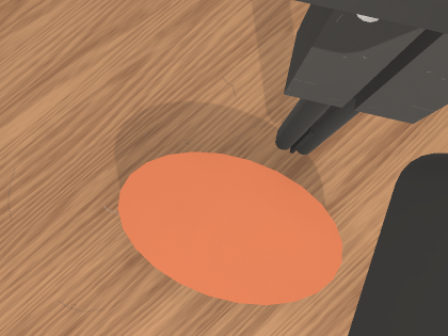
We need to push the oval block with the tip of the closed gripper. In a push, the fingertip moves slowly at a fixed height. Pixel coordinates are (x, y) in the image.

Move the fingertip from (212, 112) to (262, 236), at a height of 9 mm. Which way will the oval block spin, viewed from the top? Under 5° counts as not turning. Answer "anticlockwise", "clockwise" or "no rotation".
clockwise
